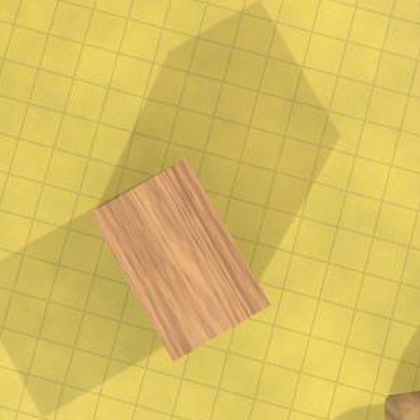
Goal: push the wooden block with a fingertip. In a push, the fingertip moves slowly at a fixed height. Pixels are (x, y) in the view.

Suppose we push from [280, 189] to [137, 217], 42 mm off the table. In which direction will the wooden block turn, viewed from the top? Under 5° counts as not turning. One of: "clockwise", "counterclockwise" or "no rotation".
counterclockwise
